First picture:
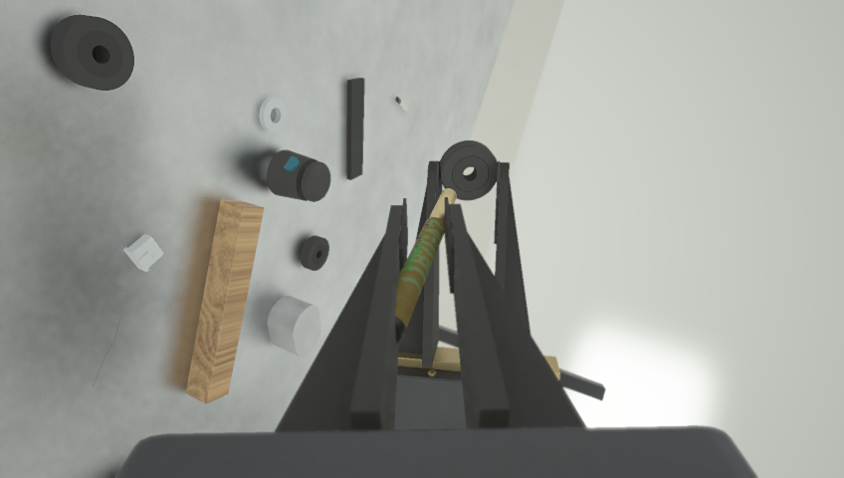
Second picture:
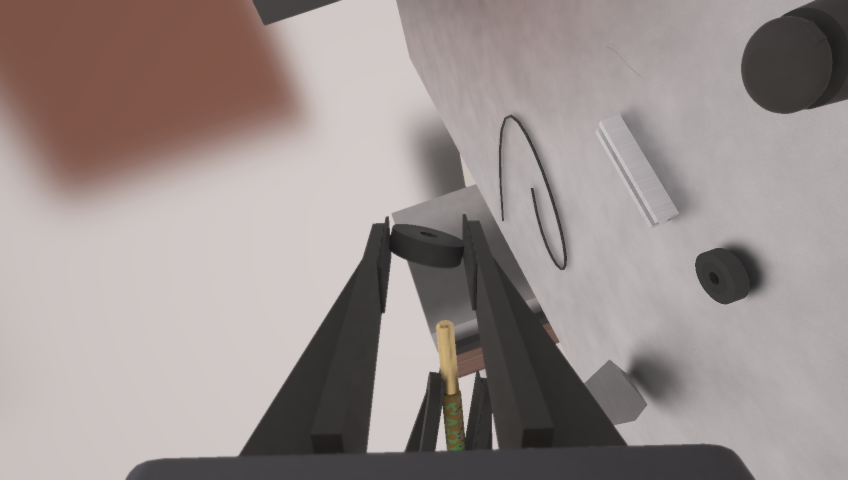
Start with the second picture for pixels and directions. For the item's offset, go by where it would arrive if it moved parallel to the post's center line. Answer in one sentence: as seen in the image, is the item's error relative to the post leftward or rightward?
Its error is leftward.
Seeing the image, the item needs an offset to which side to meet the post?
The right
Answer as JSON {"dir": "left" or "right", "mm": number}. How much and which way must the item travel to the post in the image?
{"dir": "right", "mm": 6.0}
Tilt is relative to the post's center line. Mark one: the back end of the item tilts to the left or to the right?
right
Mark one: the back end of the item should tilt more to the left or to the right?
left
